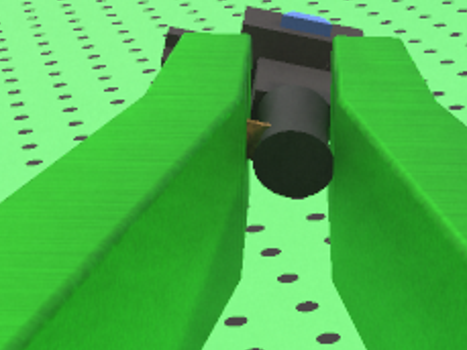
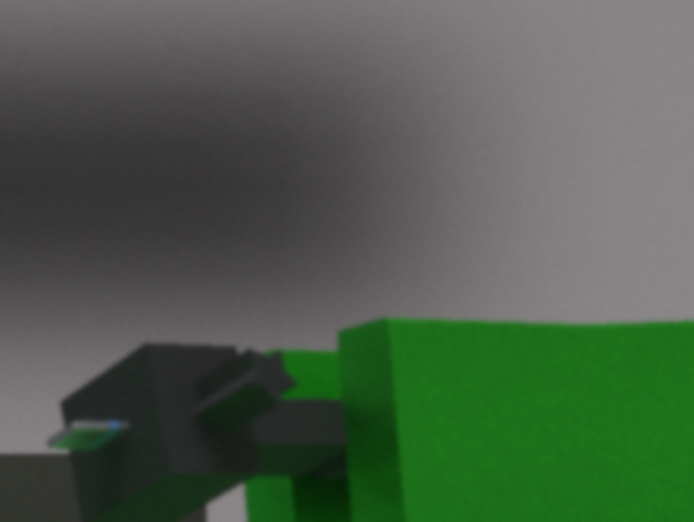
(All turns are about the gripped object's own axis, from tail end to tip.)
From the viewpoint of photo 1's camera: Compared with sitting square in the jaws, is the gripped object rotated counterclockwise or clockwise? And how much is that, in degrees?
clockwise, 11°

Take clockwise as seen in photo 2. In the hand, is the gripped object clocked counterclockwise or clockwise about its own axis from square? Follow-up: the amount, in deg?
counterclockwise, 11°
